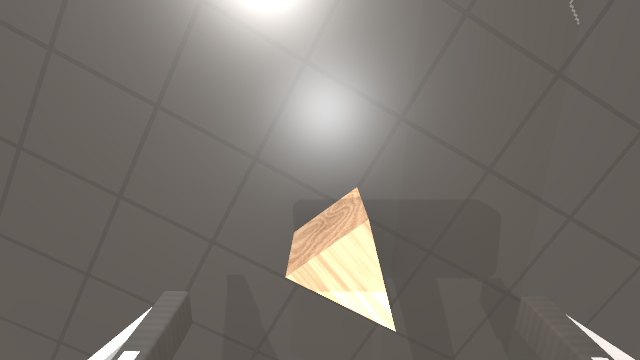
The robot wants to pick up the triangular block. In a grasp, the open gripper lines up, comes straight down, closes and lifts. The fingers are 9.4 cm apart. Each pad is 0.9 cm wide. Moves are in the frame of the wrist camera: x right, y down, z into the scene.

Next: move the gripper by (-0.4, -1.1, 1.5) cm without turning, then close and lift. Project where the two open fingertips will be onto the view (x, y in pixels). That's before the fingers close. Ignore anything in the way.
(197, 257) and (477, 261)

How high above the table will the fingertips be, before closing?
2.1 cm

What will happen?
It's held firmly, and lifts cleanly.

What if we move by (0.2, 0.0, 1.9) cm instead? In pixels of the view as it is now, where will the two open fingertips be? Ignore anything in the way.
(220, 287) and (491, 291)

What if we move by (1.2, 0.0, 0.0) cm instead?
(231, 307) and (557, 312)

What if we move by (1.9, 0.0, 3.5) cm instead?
(274, 272) and (511, 275)

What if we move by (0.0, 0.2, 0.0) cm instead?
(191, 314) and (517, 318)

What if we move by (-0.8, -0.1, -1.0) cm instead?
(144, 319) and (508, 324)

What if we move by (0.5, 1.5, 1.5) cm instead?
(223, 336) and (504, 340)
